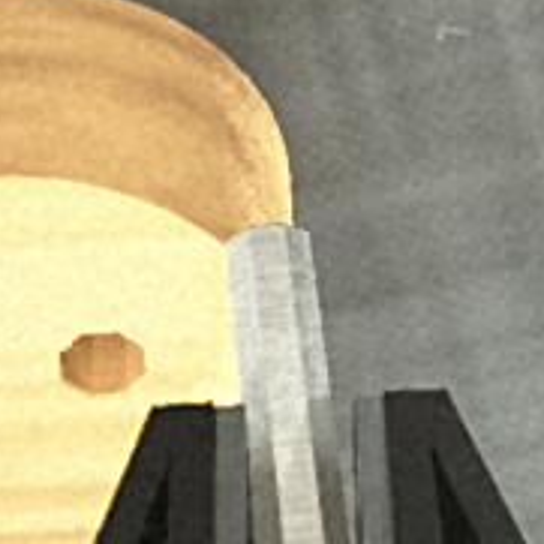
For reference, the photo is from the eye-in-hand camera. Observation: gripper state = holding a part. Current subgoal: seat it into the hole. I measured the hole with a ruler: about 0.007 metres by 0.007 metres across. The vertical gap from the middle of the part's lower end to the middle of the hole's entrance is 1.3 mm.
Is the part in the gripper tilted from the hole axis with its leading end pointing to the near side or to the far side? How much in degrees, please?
near side, 21°

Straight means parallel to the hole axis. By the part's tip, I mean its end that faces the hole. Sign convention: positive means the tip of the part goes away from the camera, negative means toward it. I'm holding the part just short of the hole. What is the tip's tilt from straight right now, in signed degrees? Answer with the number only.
-21

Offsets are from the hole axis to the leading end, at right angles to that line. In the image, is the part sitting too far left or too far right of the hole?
Right

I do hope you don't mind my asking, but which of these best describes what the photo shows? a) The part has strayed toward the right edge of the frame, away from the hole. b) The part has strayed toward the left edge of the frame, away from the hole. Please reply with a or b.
a

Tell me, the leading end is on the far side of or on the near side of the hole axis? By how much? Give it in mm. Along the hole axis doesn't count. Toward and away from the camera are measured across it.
near side, 14.6 mm

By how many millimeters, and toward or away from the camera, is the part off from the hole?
14.6 mm toward the camera.

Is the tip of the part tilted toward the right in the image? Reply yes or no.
no

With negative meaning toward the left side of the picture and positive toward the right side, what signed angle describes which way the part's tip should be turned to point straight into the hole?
+5°

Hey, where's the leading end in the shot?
[266, 241]

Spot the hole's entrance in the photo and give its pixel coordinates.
[103, 366]

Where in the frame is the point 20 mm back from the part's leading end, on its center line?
[296, 499]

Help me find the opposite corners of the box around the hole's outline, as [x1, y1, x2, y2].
[59, 334, 146, 397]

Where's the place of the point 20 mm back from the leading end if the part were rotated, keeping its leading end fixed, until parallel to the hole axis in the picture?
[275, 445]

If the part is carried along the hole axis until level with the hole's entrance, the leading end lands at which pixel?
[266, 229]
